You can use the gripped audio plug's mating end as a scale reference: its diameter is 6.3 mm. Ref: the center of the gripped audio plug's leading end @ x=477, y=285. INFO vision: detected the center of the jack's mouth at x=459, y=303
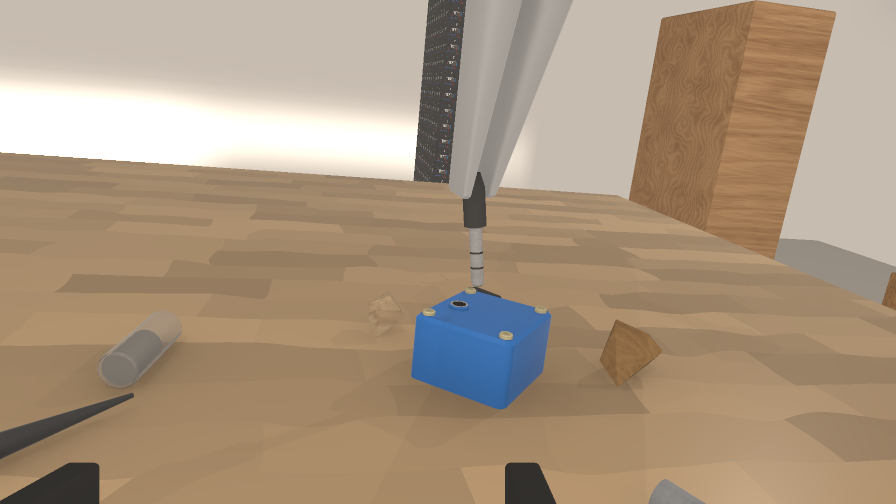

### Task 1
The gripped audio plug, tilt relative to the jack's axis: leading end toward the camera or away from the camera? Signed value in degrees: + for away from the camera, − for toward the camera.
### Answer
-1
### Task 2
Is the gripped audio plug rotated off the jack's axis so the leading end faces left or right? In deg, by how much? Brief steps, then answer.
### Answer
Leading end at x=477, y=285
30 mm back along its center line: x=475, y=225
If it were straight, that would be at x=484, y=226
The difference has a component of 9.6 px left
At about 2.09 px/mm, that's 9.6 / 2.09 = 4.6 mm
Its tail end leans asin(4.6 / 30) = 9° that way, so its leading end points right
Final answer: right, 9°
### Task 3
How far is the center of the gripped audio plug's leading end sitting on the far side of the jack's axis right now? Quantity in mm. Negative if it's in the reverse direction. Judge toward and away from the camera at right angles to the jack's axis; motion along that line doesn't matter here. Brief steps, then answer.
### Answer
Leading end at x=477, y=285, jack at x=459, y=303
Gap along the axis ≈ 11.1 mm
Pushed straight in, it lands at x=475, y=306
Its miss has a component of 0.8 px toward the camera
Scale that way ≈ 0.69 px/mm
Offset = 0.8 / 0.69 = 1.2 mm
Final answer: -1.2
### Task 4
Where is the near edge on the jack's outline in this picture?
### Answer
x=458, y=306
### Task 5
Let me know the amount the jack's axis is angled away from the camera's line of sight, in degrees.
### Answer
70°
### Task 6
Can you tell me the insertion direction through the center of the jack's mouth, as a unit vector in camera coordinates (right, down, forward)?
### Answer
[-0.10, 0.96, 0.26]
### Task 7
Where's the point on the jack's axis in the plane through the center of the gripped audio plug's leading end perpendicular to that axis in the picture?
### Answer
x=461, y=282
